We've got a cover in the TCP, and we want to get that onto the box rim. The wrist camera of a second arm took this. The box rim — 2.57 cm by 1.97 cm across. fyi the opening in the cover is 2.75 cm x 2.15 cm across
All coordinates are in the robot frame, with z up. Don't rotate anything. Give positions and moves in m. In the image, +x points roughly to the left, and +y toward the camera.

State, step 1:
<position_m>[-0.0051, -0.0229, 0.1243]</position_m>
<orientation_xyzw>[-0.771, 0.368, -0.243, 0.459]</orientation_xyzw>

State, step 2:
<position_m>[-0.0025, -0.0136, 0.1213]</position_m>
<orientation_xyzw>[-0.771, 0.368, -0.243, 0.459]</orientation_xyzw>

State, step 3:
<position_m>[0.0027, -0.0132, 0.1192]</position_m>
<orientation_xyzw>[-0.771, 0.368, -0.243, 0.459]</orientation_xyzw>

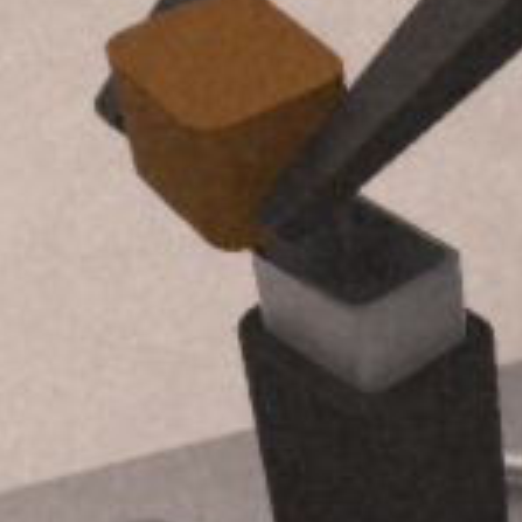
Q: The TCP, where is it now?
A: [0.0027, -0.0132, 0.1192]
